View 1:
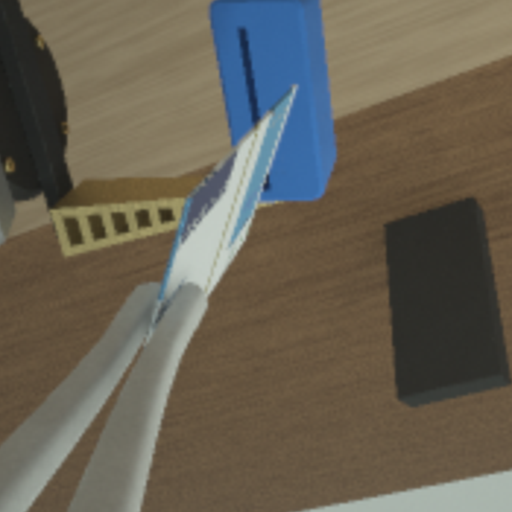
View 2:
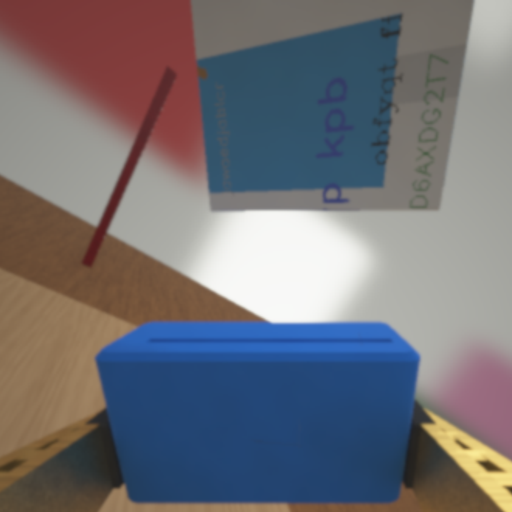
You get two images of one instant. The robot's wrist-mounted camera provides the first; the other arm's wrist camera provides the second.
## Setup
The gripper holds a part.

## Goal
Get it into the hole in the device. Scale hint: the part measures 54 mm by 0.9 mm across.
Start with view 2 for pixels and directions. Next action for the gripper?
Swing the part's back end 2.7° away from the camera, pivoting on its tip. Roll it 25.1° counterclockwise, as seen from its back end. Shift the part 9.1 mm left and 8.7 mm towards the camera. Then guide it straight in.
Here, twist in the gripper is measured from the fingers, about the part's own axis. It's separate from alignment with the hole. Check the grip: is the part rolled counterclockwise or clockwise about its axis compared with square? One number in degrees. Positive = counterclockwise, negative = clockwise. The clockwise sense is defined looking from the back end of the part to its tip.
-23.5
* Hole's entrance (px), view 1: (255, 113)
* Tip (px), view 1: (268, 165)
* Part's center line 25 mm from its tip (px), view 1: (245, 196)
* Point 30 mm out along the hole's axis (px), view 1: (232, 140)
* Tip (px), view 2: (309, 210)
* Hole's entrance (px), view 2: (270, 340)
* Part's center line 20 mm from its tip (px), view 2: (311, 98)
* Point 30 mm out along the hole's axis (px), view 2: (265, 192)
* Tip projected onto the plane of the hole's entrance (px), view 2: (307, 330)
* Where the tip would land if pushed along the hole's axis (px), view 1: (285, 138)
